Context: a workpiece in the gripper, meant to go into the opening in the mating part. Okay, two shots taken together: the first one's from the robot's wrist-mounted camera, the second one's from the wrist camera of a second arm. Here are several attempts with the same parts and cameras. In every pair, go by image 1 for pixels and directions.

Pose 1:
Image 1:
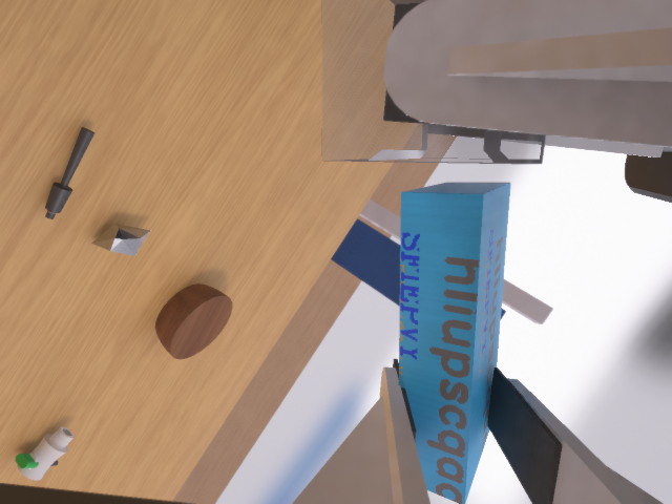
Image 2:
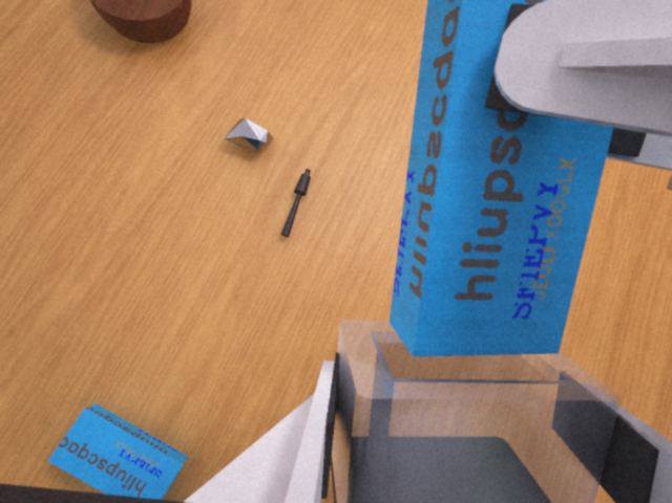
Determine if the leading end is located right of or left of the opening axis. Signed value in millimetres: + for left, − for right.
-3
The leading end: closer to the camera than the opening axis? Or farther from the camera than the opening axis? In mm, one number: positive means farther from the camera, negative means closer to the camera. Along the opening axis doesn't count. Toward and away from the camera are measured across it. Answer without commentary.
-1
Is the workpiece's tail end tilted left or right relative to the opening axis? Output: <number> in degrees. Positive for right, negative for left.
2
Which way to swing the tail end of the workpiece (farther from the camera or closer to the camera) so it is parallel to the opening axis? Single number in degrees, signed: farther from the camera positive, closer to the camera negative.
0
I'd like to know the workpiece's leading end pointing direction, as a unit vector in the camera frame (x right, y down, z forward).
[-0.03, -0.97, -0.23]

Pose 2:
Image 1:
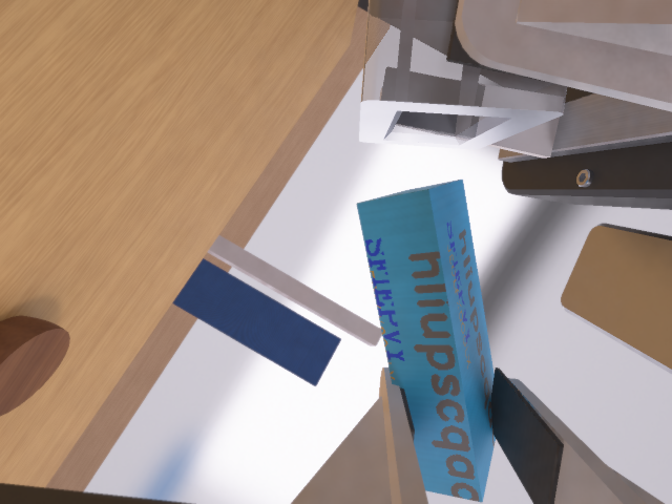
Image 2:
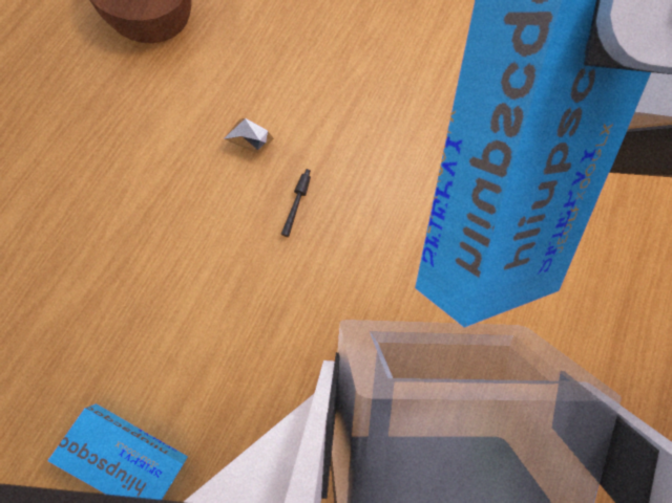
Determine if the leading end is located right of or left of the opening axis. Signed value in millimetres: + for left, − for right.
3
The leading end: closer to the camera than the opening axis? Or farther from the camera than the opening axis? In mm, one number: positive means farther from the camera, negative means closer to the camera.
-6
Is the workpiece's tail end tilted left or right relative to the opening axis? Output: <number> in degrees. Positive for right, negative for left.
15
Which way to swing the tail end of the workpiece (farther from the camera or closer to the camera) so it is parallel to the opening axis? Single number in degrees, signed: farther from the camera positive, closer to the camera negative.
-3
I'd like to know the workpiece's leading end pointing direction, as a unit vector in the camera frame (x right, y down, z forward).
[-0.20, -0.97, -0.14]

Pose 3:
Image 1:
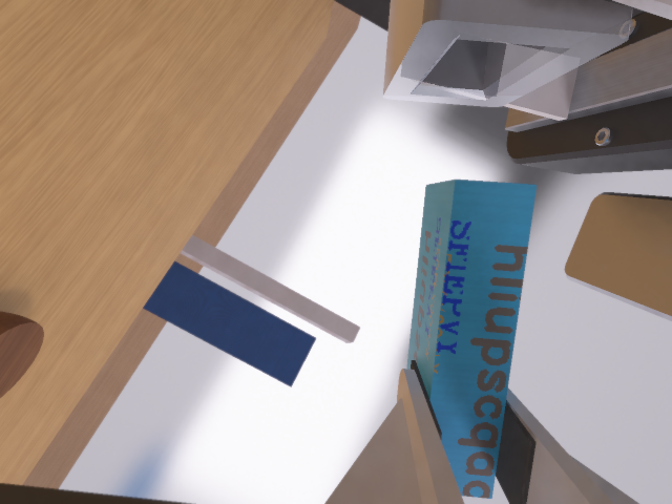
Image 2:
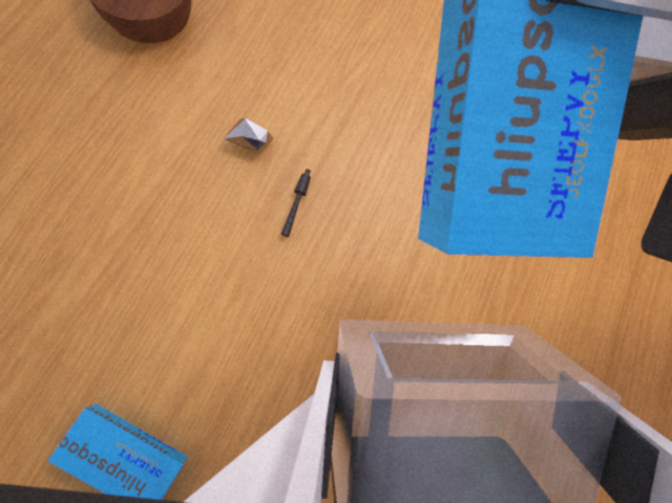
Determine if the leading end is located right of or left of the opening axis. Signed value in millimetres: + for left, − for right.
-2
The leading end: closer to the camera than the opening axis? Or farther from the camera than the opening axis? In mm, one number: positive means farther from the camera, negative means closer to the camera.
-4
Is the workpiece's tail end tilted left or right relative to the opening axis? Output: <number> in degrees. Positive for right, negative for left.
0
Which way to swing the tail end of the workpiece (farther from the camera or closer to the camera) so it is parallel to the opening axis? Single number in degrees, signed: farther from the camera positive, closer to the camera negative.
0
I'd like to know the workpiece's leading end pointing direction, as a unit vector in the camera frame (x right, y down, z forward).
[0.07, -0.99, -0.14]
